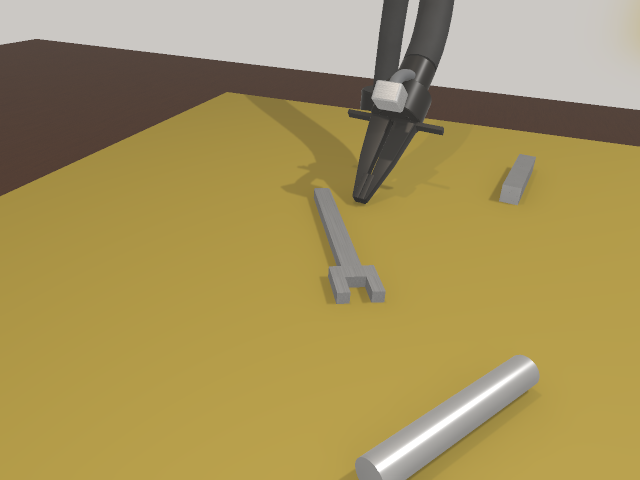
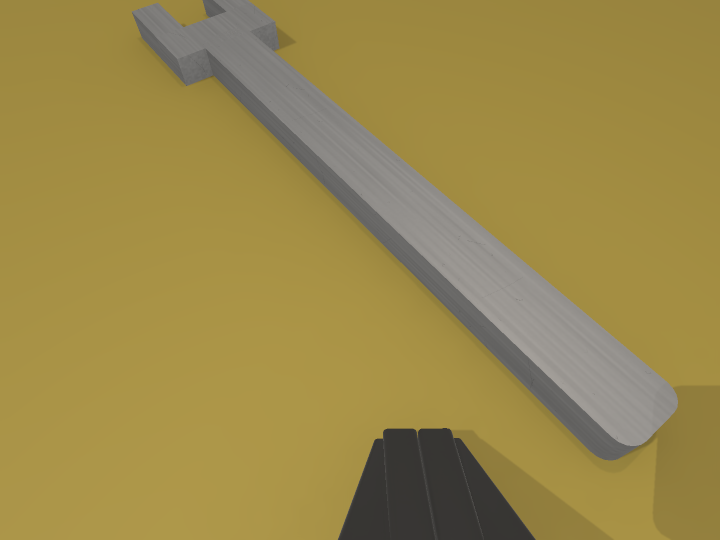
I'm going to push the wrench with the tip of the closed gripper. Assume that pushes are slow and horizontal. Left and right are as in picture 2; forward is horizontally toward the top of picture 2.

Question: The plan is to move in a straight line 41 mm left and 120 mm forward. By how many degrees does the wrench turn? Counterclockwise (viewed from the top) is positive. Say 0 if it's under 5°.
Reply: 0
